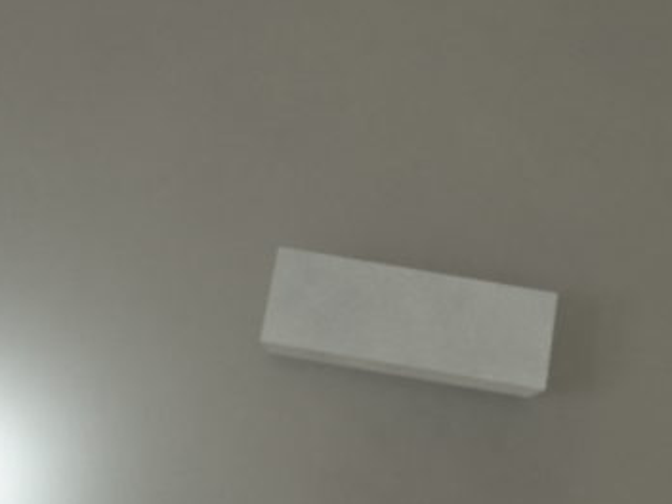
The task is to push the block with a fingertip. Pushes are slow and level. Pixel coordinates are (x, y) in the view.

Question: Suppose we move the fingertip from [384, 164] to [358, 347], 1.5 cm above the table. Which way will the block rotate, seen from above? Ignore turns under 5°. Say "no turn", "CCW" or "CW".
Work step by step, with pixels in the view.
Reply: In the view, it goes mostly down.
The center of mass is at [407, 324].
The push's line passes left of the center of mass.
Pushing down, left of the center of mass, turns it counterclockwise.
Answer: CCW
